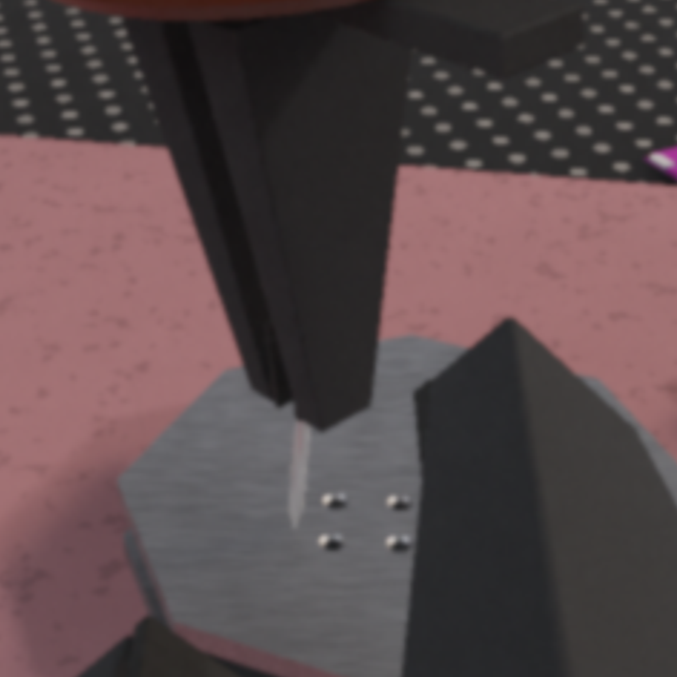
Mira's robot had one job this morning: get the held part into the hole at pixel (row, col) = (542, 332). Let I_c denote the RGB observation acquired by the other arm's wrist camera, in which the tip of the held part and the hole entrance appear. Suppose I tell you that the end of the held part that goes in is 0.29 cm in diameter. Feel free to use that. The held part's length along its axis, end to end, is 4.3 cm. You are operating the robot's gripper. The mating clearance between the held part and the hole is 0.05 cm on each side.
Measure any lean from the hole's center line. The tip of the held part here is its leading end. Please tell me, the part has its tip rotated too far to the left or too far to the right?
Too far to the left.

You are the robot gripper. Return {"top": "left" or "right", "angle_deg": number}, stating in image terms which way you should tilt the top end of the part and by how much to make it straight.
{"top": "left", "angle_deg": 4.7}

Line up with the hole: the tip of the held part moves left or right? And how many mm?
7.5 mm right

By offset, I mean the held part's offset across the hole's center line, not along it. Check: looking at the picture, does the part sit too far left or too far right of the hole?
Too far left

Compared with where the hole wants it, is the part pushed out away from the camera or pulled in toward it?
Pushed out

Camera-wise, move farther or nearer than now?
Nearer

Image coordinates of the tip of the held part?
[294, 527]

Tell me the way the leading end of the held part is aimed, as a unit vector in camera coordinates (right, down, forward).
[-0.09, 0.82, 0.56]

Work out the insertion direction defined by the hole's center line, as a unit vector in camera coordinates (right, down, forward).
[-0.01, 0.83, 0.56]

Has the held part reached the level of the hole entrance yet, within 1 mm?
yes

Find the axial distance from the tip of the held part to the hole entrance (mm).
0.2

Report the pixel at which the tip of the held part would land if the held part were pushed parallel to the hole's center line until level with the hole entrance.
[294, 528]

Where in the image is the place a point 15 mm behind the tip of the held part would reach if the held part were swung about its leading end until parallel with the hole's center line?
[292, 466]

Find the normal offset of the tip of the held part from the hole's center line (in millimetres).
8.8
